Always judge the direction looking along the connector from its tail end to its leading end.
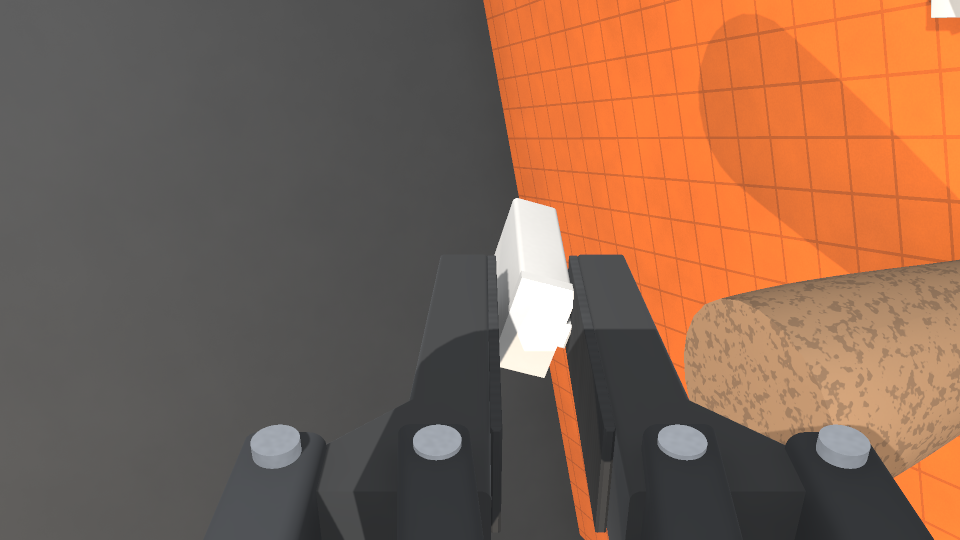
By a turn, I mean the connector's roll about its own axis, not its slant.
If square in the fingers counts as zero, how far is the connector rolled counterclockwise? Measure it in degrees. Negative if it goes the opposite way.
-16
